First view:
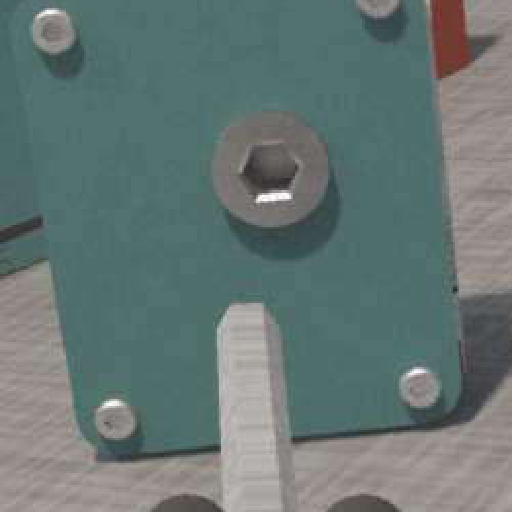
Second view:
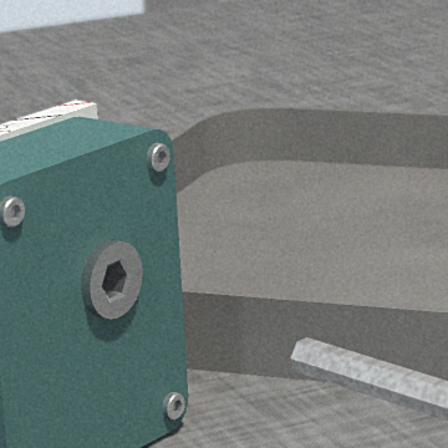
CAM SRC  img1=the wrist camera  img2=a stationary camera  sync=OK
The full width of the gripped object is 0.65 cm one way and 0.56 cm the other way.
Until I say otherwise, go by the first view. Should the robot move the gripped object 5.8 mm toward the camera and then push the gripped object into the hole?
No. Tilt the gripped object's rear end 6 degrees left and 5 degrees toward the camera, pivoting on its tip. Roll it 6 degrees counterclockwise, as seen from its rear end. Then make that move, and slide it straight in.
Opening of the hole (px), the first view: (270, 170)
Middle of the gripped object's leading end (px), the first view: (247, 326)
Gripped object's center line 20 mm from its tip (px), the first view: (254, 413)
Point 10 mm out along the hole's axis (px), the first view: (266, 190)
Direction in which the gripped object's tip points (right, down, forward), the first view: [-0.10, -0.40, 0.91]
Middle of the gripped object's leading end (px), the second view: (298, 353)
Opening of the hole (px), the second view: (116, 280)
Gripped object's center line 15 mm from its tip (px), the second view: (370, 376)
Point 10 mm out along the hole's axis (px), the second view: (156, 289)
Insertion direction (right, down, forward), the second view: [-0.79, -0.13, 0.60]
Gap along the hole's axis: 44.0 mm
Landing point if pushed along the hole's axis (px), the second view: (114, 310)
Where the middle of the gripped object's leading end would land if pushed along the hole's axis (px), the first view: (265, 214)
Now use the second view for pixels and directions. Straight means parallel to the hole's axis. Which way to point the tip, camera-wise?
Away from the camera.
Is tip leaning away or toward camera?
toward
